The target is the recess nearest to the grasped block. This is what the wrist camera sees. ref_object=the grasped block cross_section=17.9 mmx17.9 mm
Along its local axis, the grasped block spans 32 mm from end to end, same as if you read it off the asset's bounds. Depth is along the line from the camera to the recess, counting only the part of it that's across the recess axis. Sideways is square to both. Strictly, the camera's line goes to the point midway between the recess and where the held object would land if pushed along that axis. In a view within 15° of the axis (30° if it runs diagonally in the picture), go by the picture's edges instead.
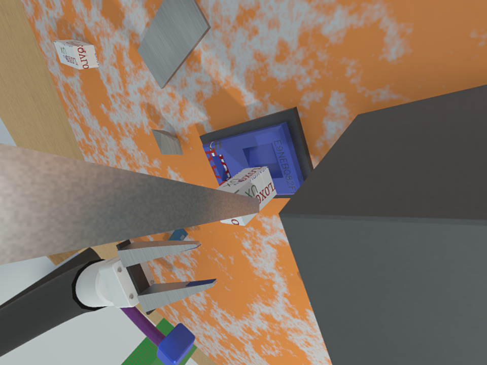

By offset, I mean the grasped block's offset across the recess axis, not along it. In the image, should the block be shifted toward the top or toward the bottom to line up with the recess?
Toward the top
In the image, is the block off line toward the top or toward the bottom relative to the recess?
Toward the bottom
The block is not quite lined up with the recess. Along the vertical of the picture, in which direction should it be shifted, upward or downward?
Upward
